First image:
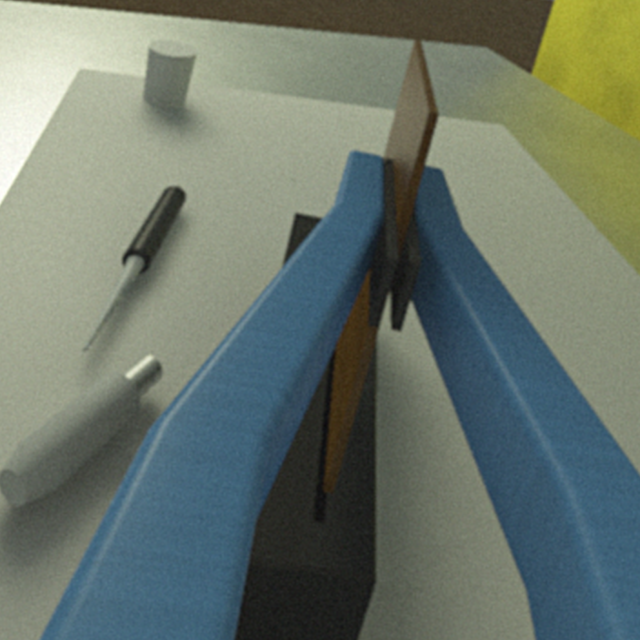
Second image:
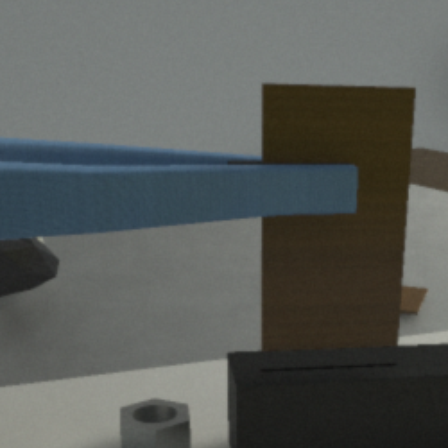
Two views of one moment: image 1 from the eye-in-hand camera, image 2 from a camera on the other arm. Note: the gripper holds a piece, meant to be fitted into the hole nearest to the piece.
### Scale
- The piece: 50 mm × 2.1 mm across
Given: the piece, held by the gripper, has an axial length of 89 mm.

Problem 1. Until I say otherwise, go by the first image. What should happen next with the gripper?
It's lined up and straight, so push it straight in.

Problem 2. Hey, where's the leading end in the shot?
[335, 399]

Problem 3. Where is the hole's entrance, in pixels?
[328, 423]

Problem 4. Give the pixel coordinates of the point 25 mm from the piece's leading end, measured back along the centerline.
[358, 315]

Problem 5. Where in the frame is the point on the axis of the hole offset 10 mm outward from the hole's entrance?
[336, 391]

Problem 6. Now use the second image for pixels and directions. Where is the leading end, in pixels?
[330, 347]

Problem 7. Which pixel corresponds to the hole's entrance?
[329, 367]

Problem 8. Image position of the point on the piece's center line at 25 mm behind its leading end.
[332, 280]

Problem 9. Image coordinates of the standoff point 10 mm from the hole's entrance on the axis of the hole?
[330, 341]

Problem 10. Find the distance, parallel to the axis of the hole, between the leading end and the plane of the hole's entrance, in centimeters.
0.77 cm

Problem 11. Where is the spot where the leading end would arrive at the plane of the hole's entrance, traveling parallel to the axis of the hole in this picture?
[329, 367]

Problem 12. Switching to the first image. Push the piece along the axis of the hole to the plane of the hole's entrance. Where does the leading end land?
[328, 423]

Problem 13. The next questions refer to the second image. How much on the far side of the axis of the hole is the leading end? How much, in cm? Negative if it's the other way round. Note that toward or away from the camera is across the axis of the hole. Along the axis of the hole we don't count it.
-0.03
